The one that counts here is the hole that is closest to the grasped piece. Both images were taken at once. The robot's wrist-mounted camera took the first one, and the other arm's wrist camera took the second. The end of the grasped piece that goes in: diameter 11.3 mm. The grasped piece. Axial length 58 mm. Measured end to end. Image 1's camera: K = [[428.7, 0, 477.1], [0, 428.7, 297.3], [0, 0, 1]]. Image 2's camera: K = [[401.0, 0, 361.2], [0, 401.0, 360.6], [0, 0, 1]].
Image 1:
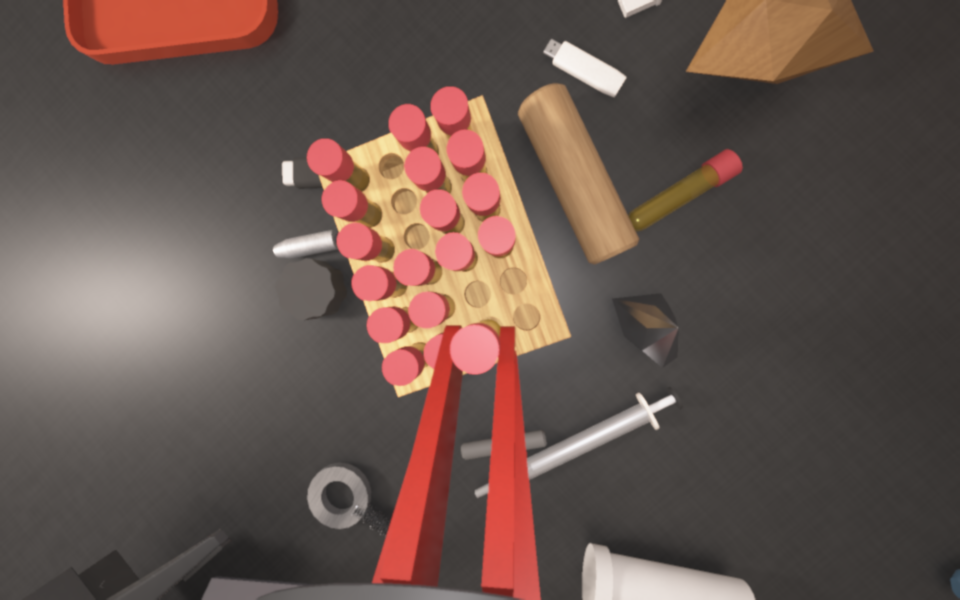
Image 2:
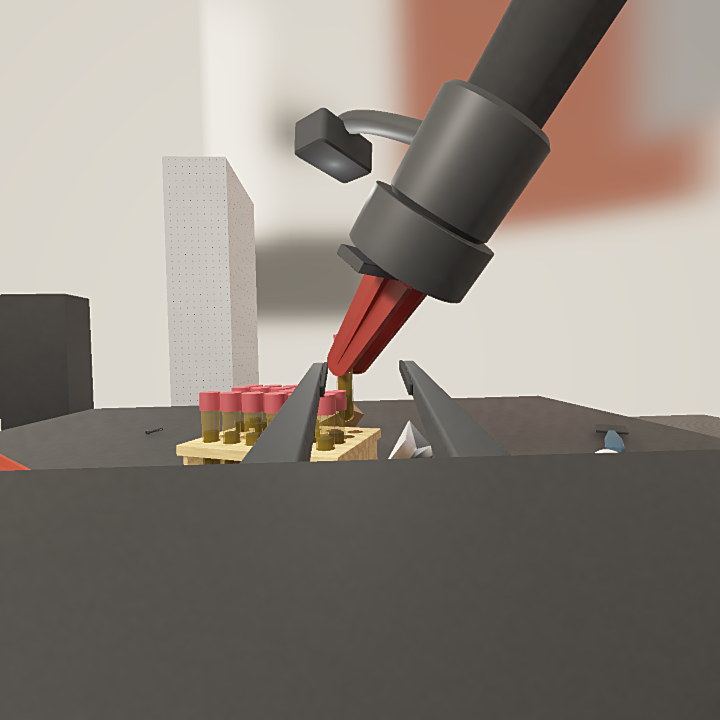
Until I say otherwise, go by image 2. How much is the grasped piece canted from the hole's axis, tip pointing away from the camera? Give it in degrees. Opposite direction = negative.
0
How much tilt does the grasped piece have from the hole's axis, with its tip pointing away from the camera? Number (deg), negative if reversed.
0
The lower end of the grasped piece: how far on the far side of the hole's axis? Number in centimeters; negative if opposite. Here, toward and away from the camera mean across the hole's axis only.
0.02
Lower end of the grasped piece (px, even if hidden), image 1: (489, 332)
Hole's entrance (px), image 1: (490, 329)
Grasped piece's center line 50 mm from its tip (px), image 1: (477, 346)
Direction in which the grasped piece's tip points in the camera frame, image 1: [0.10, 0.00, 1.00]
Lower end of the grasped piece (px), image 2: (346, 421)
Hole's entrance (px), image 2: (346, 436)
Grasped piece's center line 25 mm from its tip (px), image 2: (344, 384)
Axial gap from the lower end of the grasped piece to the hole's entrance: 1.06 cm
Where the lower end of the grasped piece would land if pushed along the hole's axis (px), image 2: (346, 436)
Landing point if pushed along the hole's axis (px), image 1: (490, 329)
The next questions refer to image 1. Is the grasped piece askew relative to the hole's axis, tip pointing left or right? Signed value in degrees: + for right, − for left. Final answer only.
0
